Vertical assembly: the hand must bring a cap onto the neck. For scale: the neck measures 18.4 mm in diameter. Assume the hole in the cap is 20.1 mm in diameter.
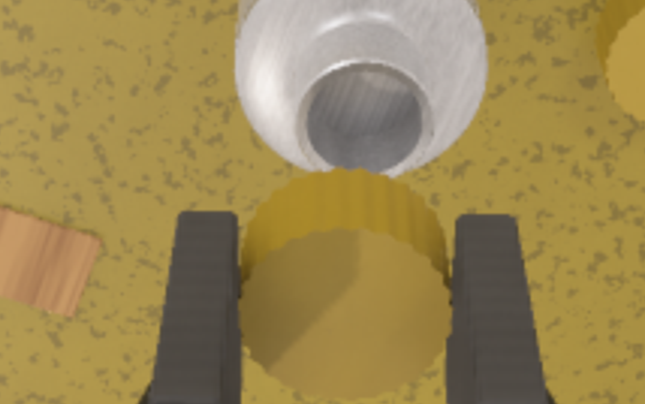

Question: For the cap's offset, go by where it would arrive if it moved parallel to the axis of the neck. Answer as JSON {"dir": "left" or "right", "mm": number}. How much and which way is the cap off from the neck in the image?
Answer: {"dir": "left", "mm": 3.3}
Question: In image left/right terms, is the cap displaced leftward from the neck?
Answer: Yes
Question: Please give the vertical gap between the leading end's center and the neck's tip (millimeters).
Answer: 22.1 mm
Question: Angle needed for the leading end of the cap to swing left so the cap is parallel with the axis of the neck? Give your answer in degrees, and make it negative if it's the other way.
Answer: 1.0
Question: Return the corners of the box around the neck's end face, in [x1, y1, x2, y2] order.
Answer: [293, 59, 435, 185]
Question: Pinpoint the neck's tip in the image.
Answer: [364, 124]
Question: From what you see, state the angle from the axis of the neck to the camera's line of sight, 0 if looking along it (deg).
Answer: 28.7°
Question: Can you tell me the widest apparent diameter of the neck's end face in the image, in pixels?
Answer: 142 px
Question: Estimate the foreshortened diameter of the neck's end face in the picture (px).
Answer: 125 px
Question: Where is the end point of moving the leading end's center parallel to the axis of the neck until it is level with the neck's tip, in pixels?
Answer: [341, 162]
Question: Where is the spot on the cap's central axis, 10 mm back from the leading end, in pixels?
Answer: [344, 305]
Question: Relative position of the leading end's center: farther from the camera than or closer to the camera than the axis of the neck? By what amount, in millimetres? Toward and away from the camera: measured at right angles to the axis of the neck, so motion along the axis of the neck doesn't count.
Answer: farther, 5.4 mm
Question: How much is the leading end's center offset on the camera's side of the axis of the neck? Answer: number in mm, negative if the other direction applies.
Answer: -5.4
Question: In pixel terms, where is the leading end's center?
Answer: [344, 255]
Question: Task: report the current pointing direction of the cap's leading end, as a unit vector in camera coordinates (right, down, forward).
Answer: [0.00, -0.60, 0.80]
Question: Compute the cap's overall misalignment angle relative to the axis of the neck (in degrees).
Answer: 1.3°
